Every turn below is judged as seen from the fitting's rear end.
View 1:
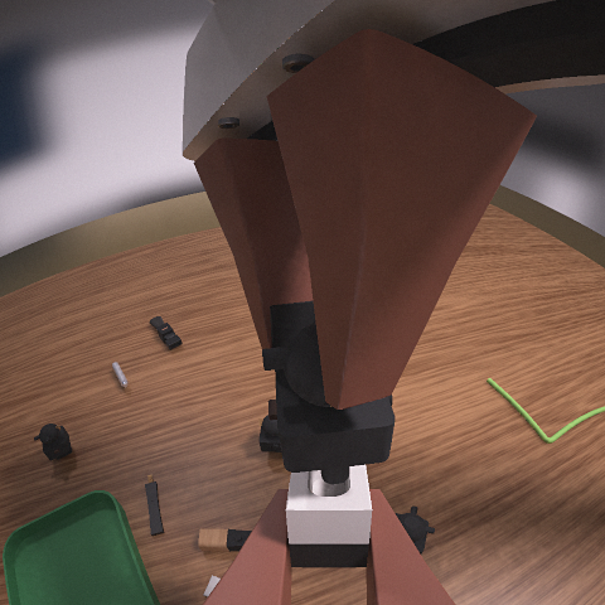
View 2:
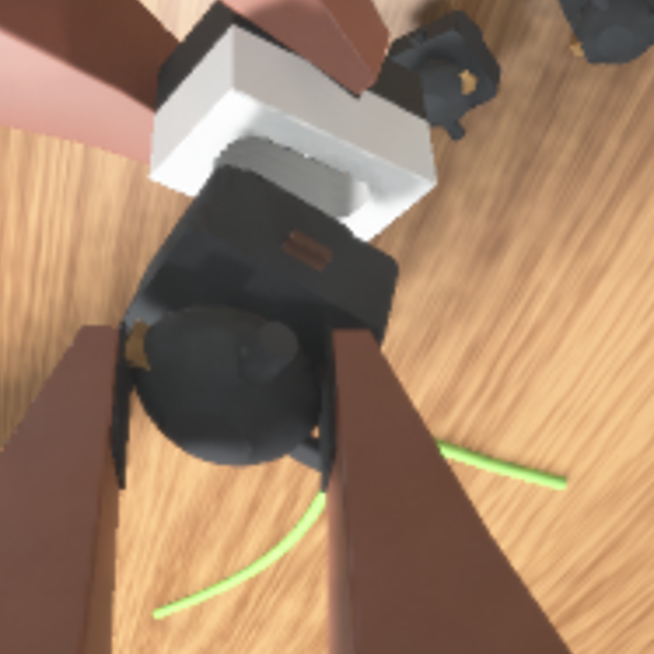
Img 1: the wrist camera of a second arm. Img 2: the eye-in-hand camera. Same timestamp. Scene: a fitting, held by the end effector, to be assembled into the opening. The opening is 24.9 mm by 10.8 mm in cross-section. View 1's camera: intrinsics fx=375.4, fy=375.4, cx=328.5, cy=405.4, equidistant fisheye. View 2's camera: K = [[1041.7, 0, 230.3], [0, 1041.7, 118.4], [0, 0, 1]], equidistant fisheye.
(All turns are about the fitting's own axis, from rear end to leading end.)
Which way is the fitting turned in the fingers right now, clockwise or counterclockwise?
clockwise
